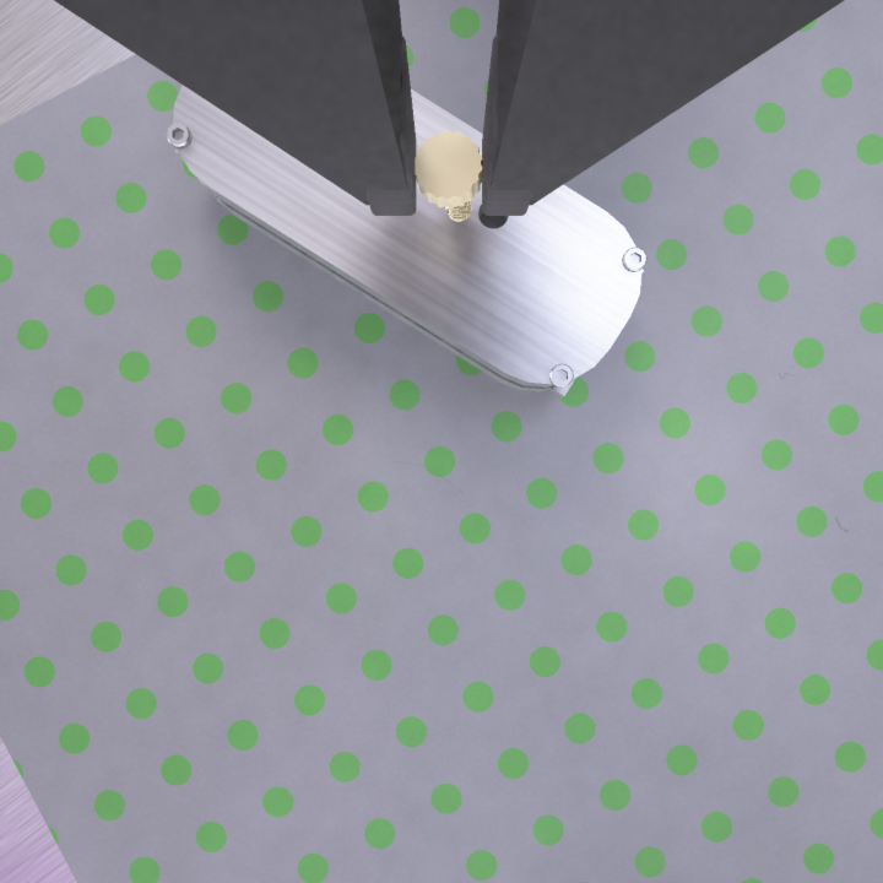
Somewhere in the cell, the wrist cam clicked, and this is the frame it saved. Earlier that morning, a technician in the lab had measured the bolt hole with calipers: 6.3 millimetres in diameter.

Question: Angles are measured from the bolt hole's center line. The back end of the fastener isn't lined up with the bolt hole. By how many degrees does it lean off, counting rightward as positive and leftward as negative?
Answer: -6.4°

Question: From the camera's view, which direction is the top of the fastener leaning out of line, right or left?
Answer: Left

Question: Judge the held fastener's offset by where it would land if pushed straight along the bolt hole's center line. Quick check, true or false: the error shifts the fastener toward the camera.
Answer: True

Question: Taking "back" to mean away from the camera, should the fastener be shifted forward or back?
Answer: back

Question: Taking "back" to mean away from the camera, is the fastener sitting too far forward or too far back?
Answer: too far forward

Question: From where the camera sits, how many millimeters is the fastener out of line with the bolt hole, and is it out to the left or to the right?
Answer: 7 mm, to the left

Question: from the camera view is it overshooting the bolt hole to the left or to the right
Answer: to the left

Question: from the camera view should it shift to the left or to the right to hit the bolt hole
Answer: to the right
